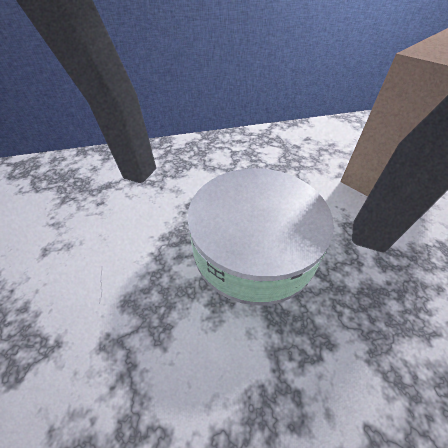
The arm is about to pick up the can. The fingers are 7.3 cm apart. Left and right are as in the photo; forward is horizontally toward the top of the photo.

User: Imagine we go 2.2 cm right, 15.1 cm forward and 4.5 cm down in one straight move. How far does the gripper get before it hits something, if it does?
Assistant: All the way
